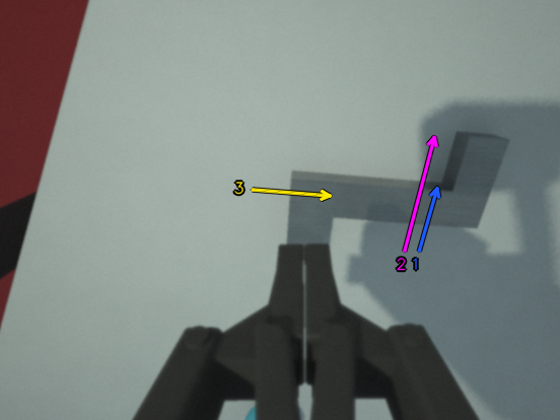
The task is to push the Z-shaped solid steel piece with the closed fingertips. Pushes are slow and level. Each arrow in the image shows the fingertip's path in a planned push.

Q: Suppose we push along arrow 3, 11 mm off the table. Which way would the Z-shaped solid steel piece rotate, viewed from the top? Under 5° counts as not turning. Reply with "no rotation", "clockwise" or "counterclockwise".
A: no rotation
